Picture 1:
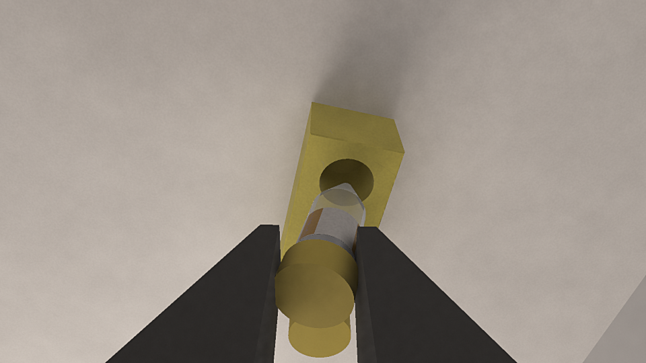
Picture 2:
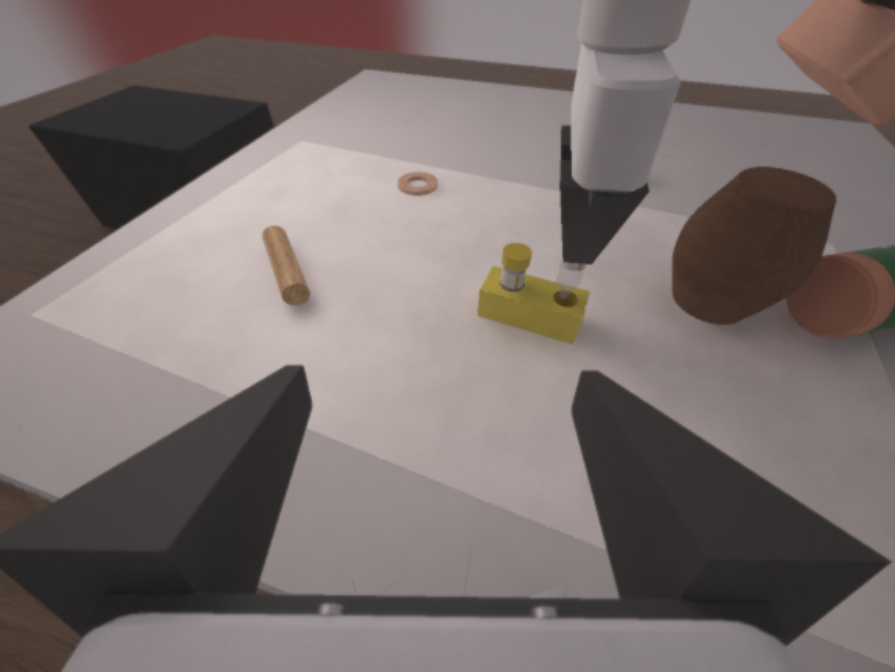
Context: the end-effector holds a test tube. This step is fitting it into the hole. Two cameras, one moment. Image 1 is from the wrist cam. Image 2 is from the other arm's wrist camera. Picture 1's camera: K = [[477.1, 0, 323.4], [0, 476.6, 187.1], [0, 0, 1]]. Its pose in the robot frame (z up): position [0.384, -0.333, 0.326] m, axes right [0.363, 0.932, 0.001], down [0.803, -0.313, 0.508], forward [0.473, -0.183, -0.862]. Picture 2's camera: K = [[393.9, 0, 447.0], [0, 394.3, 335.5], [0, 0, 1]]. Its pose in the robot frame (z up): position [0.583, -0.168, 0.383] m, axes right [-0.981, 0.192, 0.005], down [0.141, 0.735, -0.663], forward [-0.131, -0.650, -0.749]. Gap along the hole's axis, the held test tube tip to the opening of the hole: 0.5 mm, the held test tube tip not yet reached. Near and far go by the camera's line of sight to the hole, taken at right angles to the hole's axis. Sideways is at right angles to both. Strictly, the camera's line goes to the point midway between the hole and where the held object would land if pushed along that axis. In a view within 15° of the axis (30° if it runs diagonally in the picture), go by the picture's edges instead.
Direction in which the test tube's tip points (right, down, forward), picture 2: [-0.06, 0.79, 0.61]
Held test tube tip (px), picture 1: (345, 188)
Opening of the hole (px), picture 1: (346, 183)
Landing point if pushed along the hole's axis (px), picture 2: (563, 298)
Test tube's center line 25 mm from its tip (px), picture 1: (332, 231)
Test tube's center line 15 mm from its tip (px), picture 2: (568, 279)
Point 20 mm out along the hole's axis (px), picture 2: (572, 276)
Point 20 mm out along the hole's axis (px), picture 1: (349, 217)
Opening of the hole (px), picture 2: (565, 298)
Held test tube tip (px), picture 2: (563, 297)
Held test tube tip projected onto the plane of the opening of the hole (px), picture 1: (345, 187)
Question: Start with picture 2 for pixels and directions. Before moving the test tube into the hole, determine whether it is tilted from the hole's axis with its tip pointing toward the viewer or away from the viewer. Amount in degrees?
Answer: 11° toward
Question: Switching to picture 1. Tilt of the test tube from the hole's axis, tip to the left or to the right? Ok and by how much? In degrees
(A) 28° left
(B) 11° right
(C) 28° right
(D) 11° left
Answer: B
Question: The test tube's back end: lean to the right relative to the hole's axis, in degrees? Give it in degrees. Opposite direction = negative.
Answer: -11
